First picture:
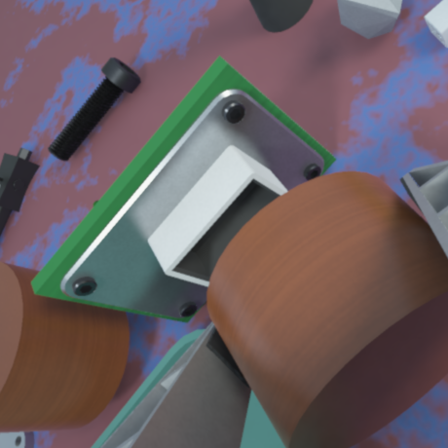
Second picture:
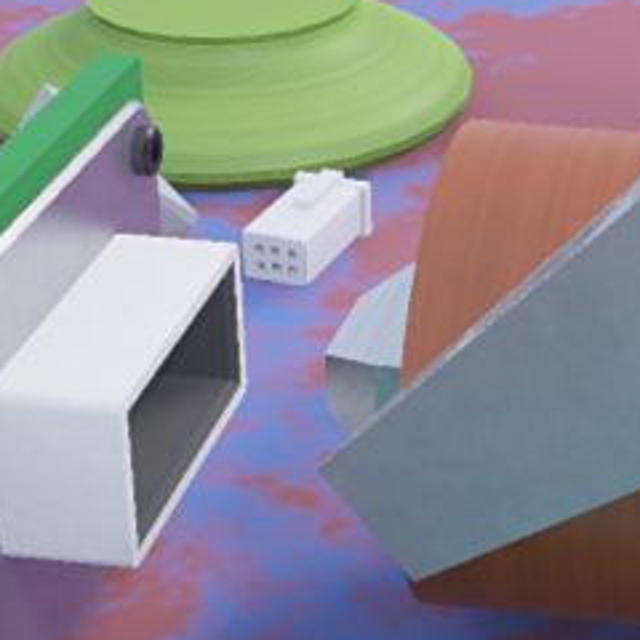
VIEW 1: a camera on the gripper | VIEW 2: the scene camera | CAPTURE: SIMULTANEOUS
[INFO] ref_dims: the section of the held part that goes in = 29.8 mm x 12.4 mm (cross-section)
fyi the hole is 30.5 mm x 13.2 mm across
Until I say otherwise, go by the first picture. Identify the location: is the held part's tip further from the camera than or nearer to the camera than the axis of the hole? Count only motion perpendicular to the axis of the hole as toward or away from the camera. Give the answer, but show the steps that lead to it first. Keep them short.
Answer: The first picture: tip at (284, 230), hole at (231, 234)
The second picture: tip at (343, 349), hole at (188, 397)
Let g be the gap along the axis, d the offset away from the first picture's camera, and s the offset to the right in the first picture
s ≈ 11.4 mm
In the first picture it looks 6.5 mm out along the axis: 0.76 g + 0.65 d - 0.04 s = 6.5
In the second picture it looks -6.4 mm across the axis (down is positive): 0.98 d - 0.22 s = -6.4
Solving: g = 12.5 mm, d = -4.0 mm
Final answer: nearer

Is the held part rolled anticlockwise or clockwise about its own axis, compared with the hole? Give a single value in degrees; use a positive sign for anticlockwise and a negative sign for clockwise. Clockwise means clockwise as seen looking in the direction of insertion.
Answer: -3

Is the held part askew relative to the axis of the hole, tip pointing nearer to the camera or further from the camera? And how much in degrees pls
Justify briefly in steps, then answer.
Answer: Tip at (284, 230)
30 mm back along its center line: (352, 316)
If it were straight, that would be at (352, 316)
The difference has a component of 0.0 px nearer to the camera
At about 1.96 px/mm, that's 0.0 / 1.96 = 0.0 mm
Its tail end leans asin(0.0 / 30) = 0° that way
Final answer: 0°

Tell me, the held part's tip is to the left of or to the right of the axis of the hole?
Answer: right
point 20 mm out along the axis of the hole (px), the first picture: (267, 285)
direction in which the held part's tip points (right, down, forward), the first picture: [-0.56, -0.64, 0.52]
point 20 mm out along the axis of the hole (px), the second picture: (384, 414)
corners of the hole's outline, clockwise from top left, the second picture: (232, 271), (238, 380), (140, 536), (130, 416)
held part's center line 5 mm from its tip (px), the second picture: (390, 353)
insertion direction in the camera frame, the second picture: [-0.99, -0.08, 0.08]
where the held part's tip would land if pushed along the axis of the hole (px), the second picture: (225, 339)
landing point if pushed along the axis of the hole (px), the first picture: (260, 201)
